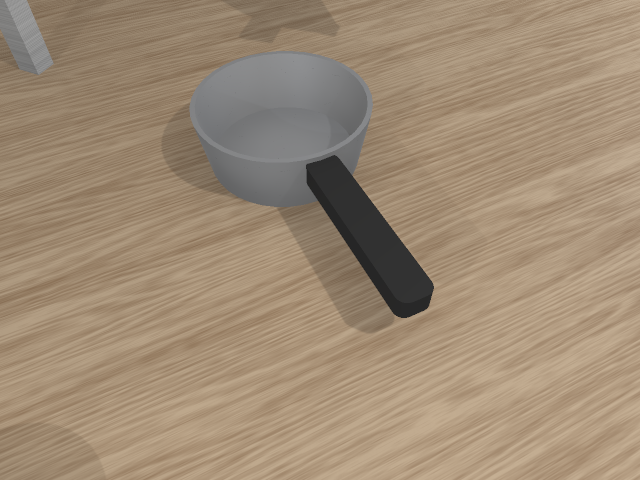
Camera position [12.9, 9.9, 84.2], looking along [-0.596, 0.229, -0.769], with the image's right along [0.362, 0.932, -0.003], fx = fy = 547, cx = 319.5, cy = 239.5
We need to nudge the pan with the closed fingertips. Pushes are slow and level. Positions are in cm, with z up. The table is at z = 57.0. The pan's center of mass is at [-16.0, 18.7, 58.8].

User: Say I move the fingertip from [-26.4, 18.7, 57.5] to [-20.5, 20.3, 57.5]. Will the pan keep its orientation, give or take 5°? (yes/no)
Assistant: no
